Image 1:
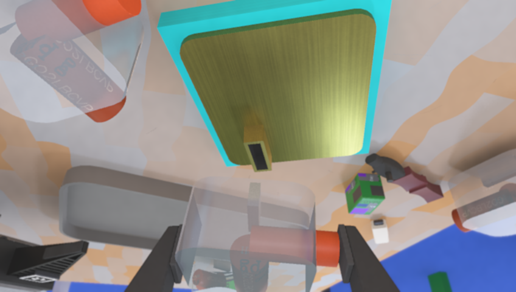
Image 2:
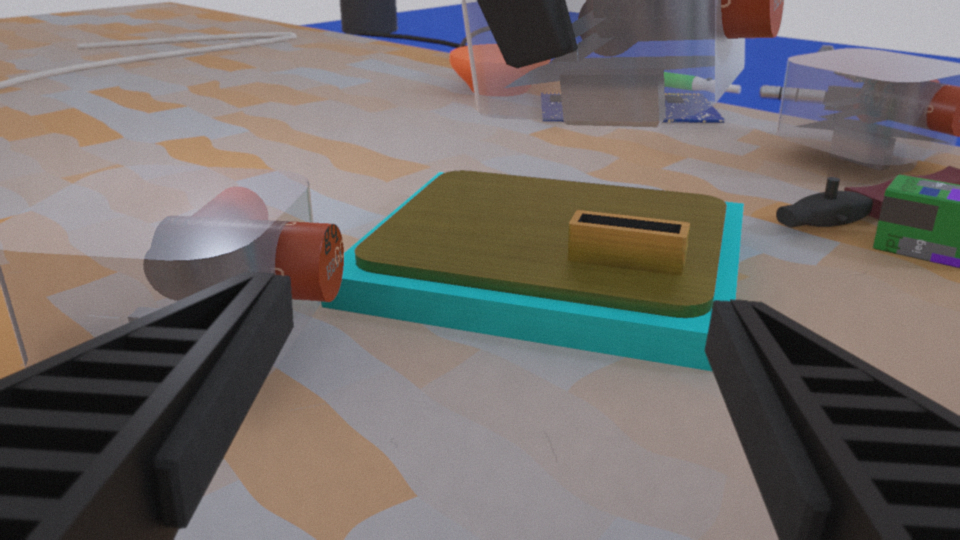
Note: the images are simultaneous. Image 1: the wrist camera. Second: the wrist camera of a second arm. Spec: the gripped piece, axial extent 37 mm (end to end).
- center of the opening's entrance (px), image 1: (258, 157)
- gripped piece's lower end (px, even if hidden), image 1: (255, 196)
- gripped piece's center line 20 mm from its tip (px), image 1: (251, 237)
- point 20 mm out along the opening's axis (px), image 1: (258, 193)
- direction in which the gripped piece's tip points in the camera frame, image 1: [0.09, -0.76, 0.65]
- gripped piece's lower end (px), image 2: (613, 123)
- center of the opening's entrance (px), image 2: (629, 223)
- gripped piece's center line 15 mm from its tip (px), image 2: (609, 57)
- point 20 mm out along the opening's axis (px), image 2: (635, 142)
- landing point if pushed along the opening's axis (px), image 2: (607, 220)
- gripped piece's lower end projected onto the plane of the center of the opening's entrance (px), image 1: (256, 151)
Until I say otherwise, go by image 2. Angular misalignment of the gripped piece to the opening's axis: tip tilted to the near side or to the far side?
far side
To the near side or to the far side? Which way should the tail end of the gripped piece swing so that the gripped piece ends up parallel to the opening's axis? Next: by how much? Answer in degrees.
3° to the far side
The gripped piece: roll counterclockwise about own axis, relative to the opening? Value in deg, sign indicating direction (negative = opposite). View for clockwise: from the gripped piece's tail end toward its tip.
-10
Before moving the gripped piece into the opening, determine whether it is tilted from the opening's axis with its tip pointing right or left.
right
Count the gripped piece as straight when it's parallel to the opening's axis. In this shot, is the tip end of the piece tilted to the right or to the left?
It's tilted to the right.
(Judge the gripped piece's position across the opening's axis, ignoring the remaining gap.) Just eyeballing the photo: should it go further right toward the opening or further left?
It should go further right.
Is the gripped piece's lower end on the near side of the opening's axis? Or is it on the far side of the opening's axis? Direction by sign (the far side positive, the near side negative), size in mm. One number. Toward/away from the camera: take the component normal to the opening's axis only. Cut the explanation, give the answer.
1
